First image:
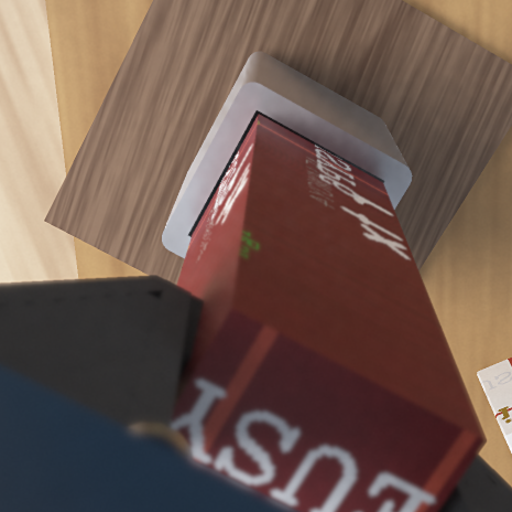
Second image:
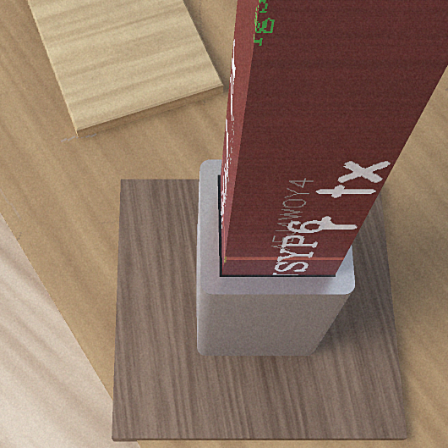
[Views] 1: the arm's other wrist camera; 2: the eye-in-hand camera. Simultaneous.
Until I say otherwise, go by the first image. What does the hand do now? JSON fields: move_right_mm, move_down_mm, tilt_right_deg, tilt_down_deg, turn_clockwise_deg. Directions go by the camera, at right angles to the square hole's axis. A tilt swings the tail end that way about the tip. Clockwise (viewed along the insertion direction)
{"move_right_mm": -0.3, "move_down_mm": -0.1, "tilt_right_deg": 0, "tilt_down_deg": 0, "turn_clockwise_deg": 0}
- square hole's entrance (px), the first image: (285, 208)
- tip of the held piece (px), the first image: (286, 209)
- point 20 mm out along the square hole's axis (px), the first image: (285, 239)
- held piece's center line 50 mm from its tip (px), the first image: (287, 301)
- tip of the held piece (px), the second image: (276, 224)
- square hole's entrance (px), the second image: (275, 224)
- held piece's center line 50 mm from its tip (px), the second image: (313, 88)
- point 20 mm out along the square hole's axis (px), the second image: (286, 180)
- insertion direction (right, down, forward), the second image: [0.00, 0.32, 0.95]
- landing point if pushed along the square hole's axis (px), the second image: (276, 224)
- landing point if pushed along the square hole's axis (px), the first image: (286, 209)
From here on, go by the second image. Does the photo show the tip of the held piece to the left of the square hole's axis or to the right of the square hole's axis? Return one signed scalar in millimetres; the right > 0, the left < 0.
0
